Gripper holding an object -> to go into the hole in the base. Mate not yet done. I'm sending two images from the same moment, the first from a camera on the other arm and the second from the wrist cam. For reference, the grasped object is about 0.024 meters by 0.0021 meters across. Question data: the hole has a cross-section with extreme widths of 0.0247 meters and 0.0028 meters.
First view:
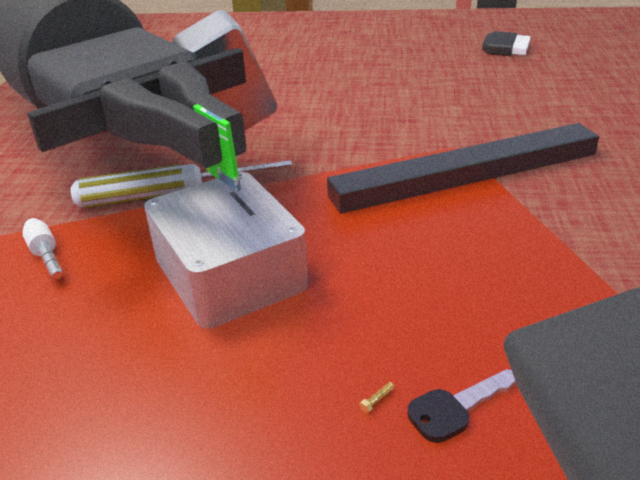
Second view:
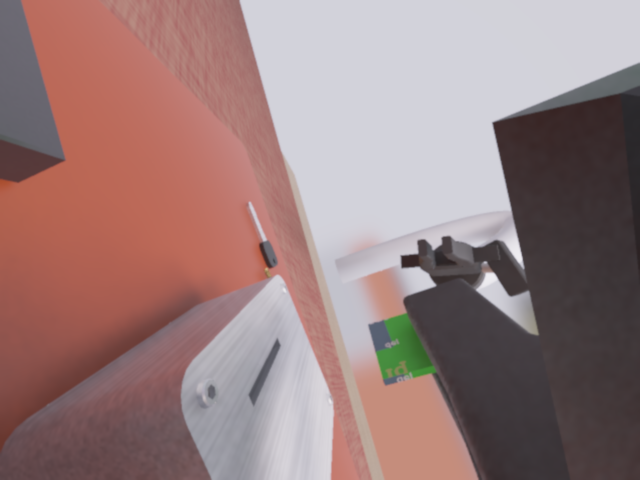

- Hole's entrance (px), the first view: [241, 203]
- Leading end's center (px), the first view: [223, 180]
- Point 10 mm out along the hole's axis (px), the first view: [239, 185]
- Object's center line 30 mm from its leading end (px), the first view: [211, 118]
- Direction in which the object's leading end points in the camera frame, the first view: [0.08, 0.79, 0.61]
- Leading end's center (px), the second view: [375, 350]
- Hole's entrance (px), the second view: [267, 365]
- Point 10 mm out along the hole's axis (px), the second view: [305, 353]
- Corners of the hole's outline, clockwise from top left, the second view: [277, 337], [281, 345], [253, 407], [248, 394]
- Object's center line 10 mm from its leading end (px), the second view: [408, 341]
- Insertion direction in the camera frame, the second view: [-0.93, 0.36, 0.12]
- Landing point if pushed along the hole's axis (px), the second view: [297, 376]
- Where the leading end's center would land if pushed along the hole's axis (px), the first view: [230, 226]
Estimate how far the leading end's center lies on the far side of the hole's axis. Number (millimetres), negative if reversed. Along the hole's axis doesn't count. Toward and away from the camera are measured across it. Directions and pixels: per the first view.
-18.4
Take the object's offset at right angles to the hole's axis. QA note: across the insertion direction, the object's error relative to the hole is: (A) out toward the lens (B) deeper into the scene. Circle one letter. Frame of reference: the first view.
A
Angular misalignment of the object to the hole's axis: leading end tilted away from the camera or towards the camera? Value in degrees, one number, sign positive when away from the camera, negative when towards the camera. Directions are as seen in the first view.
1.5
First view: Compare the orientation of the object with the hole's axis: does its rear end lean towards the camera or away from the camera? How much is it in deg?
Towards, 1.5°
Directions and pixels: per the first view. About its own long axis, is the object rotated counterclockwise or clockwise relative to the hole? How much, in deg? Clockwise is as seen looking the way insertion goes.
Counterclockwise, 10.1°
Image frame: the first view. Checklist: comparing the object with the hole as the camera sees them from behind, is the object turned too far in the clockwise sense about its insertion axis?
No
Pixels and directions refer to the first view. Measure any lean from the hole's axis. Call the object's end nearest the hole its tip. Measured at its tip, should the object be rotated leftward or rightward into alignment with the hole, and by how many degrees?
Leftward, 2.3°
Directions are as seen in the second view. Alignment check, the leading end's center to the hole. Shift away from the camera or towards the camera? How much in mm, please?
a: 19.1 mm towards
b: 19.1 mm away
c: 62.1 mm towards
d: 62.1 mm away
a
